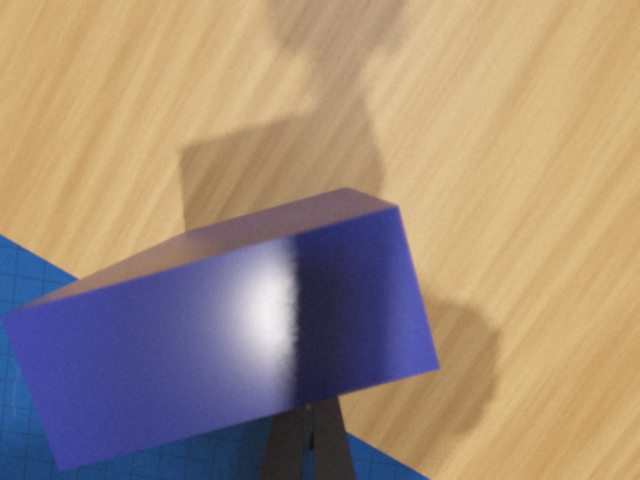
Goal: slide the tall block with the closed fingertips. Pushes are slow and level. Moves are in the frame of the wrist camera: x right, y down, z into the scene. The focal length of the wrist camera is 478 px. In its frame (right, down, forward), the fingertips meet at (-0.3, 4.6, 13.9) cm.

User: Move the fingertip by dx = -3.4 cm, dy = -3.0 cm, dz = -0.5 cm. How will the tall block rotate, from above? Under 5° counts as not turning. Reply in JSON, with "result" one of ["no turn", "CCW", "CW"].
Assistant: {"result": "CW"}
